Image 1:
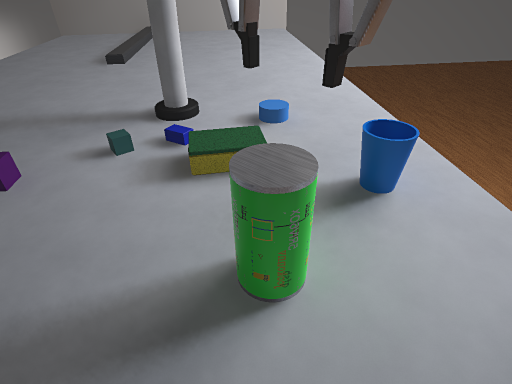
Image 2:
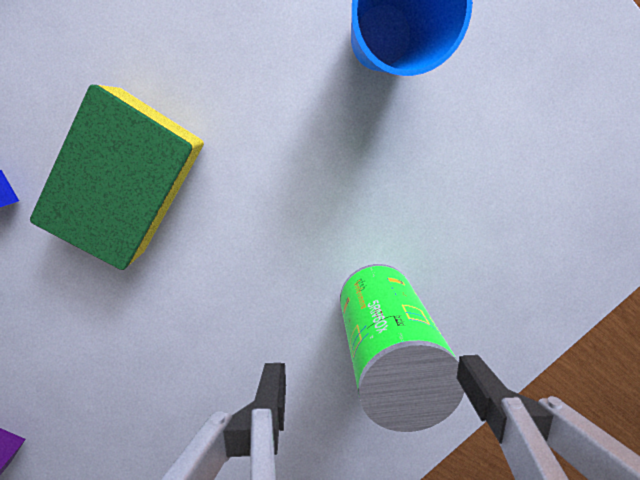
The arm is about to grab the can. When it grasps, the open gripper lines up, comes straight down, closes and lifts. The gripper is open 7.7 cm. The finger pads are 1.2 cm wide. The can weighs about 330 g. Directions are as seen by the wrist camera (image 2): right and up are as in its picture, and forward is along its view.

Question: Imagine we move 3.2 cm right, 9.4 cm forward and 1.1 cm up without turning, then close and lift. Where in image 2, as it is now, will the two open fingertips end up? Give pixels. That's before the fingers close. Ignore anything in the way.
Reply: (344, 308) and (453, 305)

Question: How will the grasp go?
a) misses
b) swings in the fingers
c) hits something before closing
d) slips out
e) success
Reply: d
